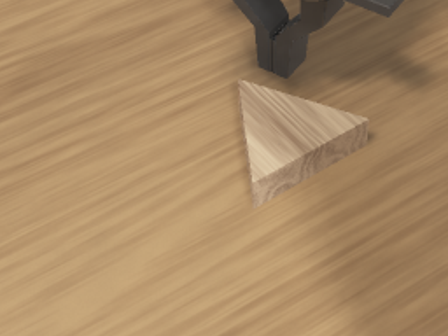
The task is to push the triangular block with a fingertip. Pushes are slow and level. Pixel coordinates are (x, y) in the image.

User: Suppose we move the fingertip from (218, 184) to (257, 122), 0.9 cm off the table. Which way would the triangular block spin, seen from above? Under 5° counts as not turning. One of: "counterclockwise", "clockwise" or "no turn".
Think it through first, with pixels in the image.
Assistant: In the image, it goes mostly up.
The center of mass is at (286, 138).
The push's line passes left of the center of mass.
Pushing up, left of the center of mass, turns it clockwise.
Answer: clockwise
